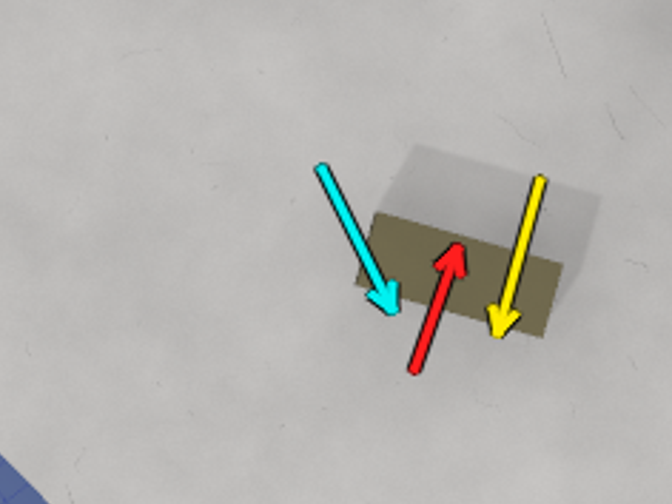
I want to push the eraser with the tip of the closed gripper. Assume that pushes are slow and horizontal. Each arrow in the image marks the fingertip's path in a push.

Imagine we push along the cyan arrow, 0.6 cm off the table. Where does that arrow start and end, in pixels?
From [321, 168] to [392, 309]

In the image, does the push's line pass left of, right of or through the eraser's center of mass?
Left of it

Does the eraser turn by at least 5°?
Yes.
